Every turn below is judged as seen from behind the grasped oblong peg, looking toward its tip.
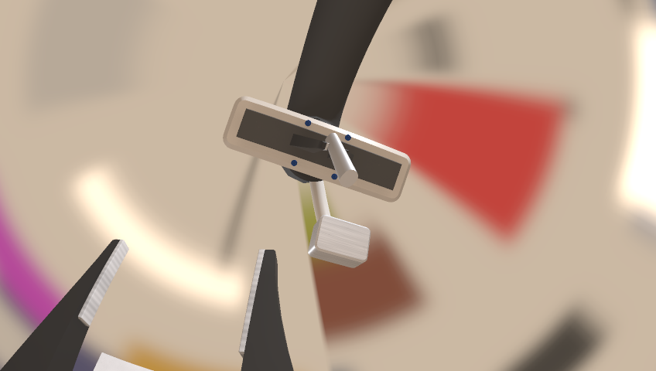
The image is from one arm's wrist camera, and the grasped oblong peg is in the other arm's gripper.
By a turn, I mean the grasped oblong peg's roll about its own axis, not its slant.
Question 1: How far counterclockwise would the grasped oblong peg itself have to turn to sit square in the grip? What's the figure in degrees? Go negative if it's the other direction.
-20
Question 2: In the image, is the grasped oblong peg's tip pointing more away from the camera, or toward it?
toward
